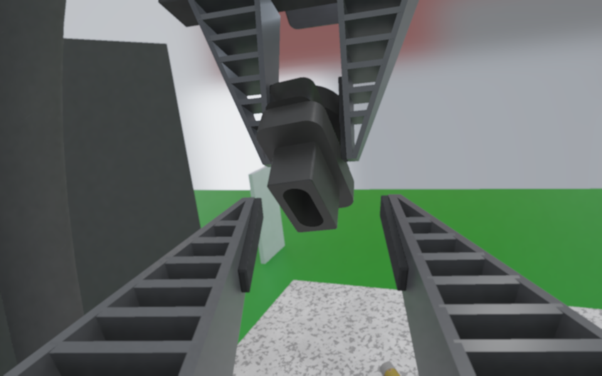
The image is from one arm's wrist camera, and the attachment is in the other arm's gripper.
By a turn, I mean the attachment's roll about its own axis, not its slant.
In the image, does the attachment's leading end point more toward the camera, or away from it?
toward

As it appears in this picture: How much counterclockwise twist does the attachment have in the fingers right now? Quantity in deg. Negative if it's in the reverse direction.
7

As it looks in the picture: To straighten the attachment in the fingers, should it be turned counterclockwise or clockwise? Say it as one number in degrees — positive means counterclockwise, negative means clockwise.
-7

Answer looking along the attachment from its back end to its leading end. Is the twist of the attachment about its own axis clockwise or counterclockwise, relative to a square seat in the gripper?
clockwise
